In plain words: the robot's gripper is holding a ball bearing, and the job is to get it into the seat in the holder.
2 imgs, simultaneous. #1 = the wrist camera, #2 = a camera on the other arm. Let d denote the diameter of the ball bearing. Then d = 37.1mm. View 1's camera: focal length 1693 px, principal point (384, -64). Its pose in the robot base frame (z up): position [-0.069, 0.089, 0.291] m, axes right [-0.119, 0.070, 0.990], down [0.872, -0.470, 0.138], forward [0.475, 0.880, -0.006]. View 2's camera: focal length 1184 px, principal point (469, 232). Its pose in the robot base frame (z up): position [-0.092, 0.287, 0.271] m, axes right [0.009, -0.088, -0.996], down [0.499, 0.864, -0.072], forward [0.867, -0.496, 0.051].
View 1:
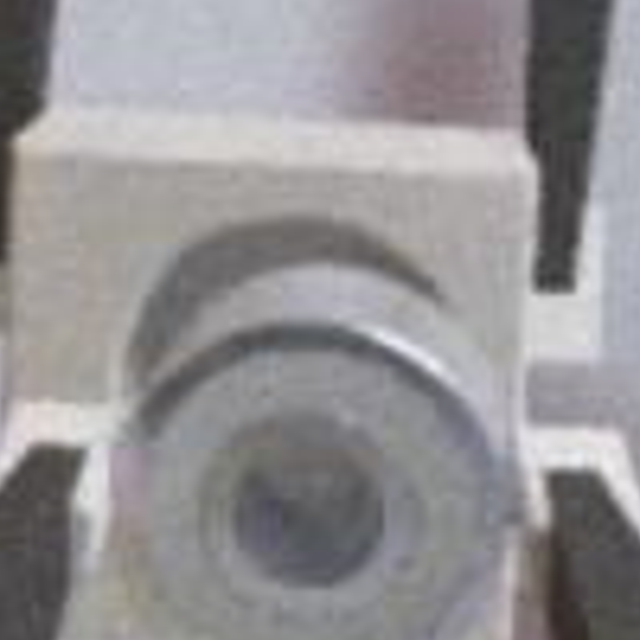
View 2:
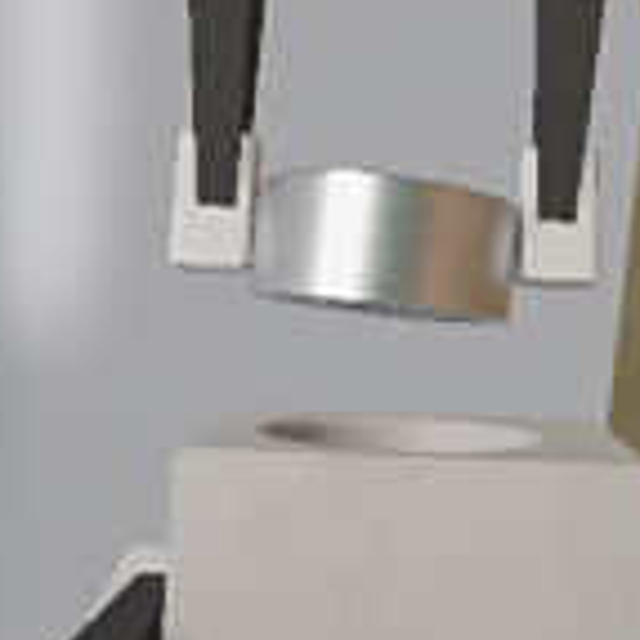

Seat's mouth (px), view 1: (290, 391)
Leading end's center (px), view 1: (323, 445)
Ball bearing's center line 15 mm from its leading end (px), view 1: (308, 510)
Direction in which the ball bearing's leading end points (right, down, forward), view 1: [0.06, -0.10, 0.99]
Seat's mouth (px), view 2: (400, 432)
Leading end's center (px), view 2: (378, 309)
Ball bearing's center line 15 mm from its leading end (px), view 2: (391, 205)
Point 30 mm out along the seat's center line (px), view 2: (410, 219)
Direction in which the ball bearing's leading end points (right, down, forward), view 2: [-0.11, 0.98, -0.13]
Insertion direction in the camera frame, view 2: [-0.04, 1.00, -0.06]
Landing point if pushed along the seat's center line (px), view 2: (372, 431)
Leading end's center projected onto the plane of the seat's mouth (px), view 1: (325, 394)
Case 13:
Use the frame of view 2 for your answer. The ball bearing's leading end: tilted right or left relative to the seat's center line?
Left
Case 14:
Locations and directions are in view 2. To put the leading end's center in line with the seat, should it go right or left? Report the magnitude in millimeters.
Right, 3.9 mm
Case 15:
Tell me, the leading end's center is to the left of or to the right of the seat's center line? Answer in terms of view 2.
Left
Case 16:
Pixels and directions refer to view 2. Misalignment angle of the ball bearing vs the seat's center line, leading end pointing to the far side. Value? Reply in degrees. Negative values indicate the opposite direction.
-4.0
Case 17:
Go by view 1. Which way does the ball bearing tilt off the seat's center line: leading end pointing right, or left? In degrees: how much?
Right, 4.1°
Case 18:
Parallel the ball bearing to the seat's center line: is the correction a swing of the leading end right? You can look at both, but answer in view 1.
No
